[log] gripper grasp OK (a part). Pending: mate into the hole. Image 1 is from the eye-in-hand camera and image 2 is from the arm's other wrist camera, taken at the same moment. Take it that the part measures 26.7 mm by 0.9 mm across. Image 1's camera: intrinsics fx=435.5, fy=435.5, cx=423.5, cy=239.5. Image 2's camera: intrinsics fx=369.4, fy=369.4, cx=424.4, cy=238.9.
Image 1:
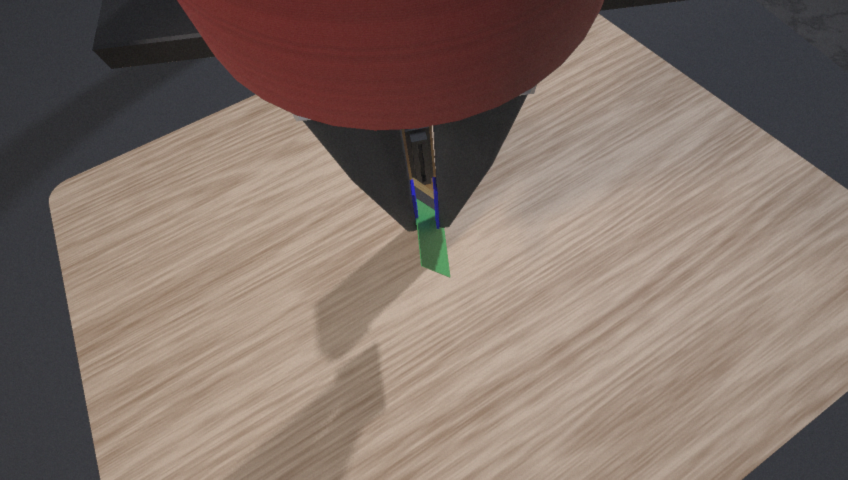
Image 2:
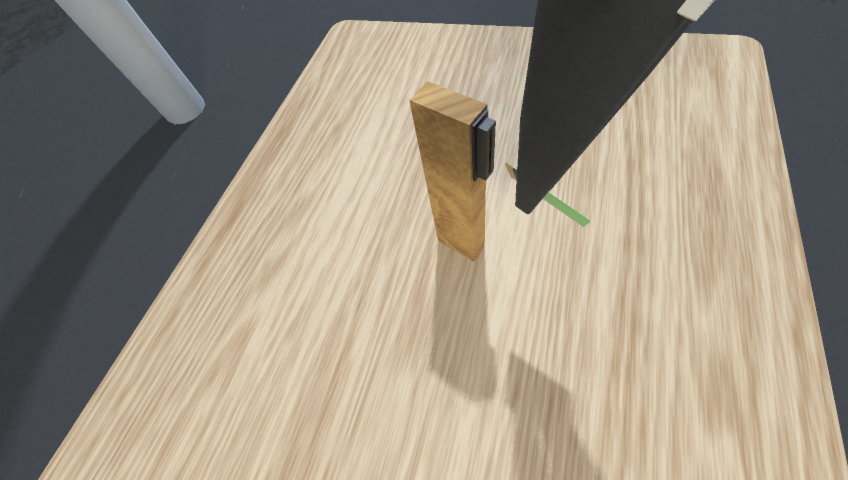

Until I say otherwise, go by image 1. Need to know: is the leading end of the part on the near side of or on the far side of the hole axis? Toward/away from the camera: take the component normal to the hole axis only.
Far side
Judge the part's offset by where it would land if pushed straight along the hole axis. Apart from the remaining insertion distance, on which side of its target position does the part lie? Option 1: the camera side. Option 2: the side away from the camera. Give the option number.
2
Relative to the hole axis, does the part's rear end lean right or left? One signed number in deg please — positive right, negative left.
-6
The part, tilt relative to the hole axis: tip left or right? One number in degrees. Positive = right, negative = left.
6
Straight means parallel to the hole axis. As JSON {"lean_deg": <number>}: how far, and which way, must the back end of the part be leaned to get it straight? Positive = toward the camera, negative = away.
{"lean_deg": 9}
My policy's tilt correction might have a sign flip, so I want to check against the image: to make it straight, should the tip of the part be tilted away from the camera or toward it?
The tip should be tilted away from the camera.
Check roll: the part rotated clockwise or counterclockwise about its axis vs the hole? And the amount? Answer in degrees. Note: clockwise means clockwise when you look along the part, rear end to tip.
27° counterclockwise
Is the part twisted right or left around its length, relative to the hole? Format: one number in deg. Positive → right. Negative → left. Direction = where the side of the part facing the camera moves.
-27
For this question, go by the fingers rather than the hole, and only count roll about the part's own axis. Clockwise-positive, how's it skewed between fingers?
-27°
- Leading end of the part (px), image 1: [426, 188]
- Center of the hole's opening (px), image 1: [422, 164]
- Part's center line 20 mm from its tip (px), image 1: [431, 226]
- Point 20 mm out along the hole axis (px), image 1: [430, 198]
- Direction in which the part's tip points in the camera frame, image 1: [-0.10, -0.93, 0.35]
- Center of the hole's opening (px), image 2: [490, 153]
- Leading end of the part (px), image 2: [508, 170]
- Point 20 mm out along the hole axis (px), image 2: [529, 170]
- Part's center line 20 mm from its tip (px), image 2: [544, 195]
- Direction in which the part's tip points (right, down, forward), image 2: [-0.74, -0.61, 0.27]
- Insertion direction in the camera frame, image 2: [-0.79, -0.47, 0.39]
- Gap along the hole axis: 9.8 mm
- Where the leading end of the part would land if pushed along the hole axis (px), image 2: [490, 162]
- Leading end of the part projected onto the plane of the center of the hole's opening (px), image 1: [423, 172]
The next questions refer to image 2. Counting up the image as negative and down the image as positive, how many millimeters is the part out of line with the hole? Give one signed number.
+3.8 mm
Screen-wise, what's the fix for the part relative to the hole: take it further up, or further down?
Take it further up on the screen.
